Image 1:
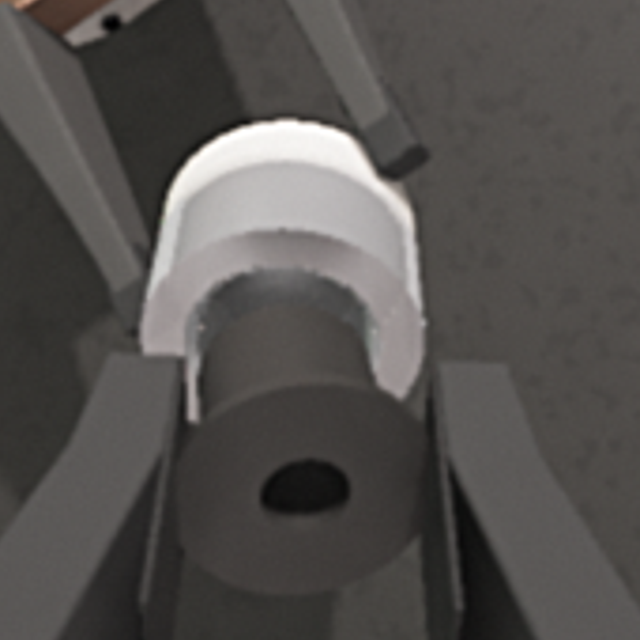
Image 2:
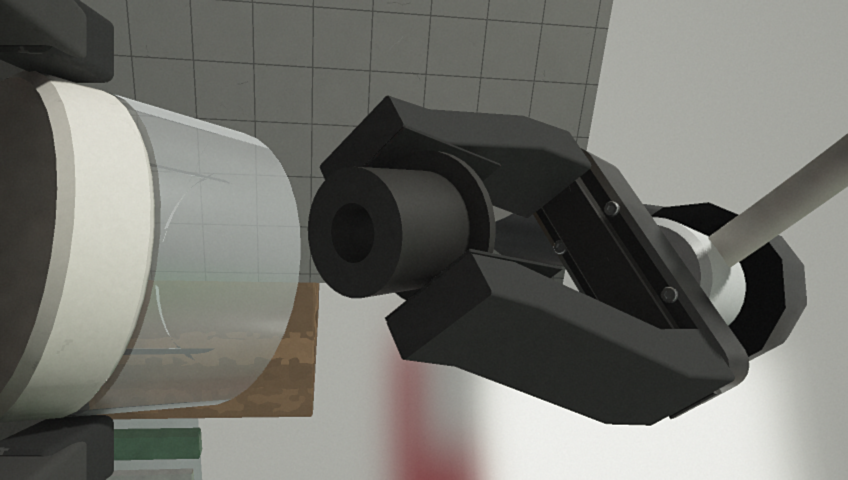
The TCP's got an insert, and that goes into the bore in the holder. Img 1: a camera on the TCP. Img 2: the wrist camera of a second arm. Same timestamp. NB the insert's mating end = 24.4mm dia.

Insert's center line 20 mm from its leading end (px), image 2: (419, 229)

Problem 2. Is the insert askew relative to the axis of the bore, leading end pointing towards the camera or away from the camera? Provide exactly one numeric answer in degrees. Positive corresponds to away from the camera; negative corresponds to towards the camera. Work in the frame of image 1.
6

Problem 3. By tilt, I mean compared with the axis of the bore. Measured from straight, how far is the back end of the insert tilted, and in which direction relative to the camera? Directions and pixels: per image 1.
6°, toward the camera
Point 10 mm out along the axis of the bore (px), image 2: (258, 270)
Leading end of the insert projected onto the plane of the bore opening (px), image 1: (289, 280)

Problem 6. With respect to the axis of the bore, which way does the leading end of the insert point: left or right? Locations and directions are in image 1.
Left

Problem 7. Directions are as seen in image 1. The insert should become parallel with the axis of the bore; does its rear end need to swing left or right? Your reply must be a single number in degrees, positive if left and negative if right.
8
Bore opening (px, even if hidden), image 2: (209, 265)
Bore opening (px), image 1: (282, 345)

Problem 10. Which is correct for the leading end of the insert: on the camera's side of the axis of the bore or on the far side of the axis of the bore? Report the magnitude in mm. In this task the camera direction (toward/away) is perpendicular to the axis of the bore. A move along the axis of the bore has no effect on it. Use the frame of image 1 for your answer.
Camera's side, 12.9 mm
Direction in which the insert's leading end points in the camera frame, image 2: [-0.62, 0.05, -0.78]
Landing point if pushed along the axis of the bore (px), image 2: (251, 214)
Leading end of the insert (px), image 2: (352, 233)
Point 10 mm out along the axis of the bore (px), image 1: (280, 387)
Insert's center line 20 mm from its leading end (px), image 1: (302, 476)
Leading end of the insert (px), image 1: (284, 379)

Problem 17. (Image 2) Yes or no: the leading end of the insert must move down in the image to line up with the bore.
Yes

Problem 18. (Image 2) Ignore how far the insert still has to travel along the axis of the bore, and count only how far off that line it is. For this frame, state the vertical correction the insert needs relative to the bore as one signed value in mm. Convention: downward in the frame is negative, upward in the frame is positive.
-9.2 mm
